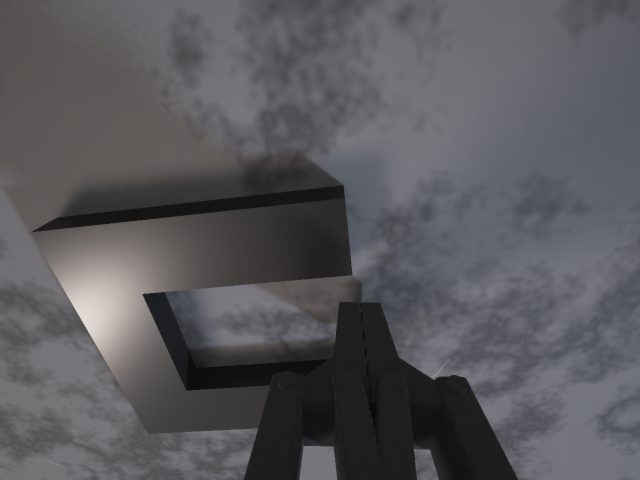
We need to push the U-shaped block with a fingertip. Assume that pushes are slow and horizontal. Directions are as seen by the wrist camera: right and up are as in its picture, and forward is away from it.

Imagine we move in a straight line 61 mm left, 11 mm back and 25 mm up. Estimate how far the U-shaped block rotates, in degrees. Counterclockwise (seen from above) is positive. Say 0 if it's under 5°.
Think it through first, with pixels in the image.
The push goes from (358, 323) to (166, 251).
In the image, it goes mostly left.
The center of mass is at (210, 332).
The push's line passes above the center of mass.
Pushing left, above the center of mass, turns it counterclockwise.
Answer: 27
